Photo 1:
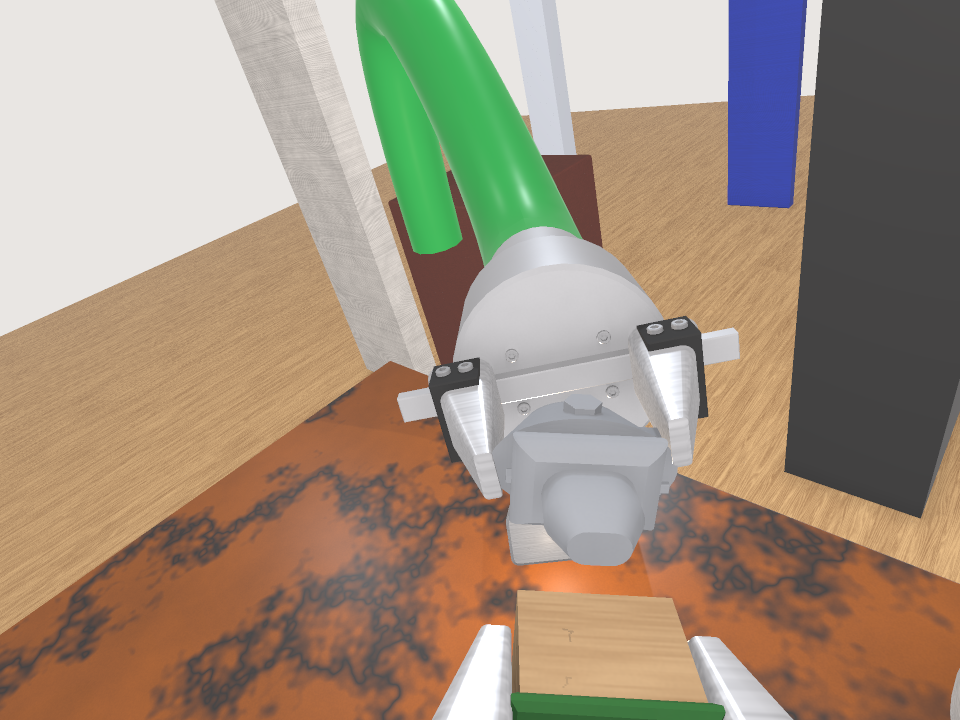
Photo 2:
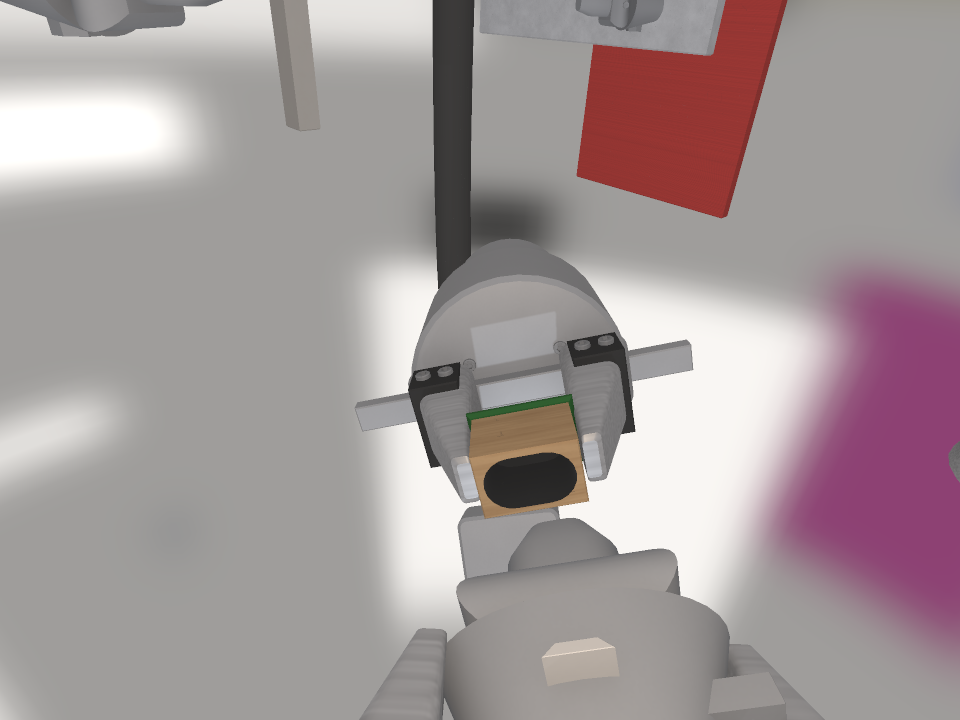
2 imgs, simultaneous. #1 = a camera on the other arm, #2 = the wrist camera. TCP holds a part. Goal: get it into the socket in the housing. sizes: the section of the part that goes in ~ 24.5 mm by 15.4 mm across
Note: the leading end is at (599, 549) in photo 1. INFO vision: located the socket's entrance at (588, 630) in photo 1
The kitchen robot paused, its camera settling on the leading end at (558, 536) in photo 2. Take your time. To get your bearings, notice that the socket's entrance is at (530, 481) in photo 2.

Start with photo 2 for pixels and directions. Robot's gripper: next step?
Move the part 5.2 mm left and 2.2 mm toward the camera. Then push it straight in.

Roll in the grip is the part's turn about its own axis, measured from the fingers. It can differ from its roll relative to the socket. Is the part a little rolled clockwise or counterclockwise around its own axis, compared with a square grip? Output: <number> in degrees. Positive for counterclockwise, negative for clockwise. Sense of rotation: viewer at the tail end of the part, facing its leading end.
14.3
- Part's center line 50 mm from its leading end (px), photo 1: (576, 437)
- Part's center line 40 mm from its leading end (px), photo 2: (586, 692)
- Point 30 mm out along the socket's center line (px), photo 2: (538, 561)
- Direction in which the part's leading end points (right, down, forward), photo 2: [0.01, -0.36, 0.93]
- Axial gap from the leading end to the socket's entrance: 20.0 mm
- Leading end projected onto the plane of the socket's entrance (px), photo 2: (550, 485)
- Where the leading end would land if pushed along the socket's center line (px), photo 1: (615, 622)
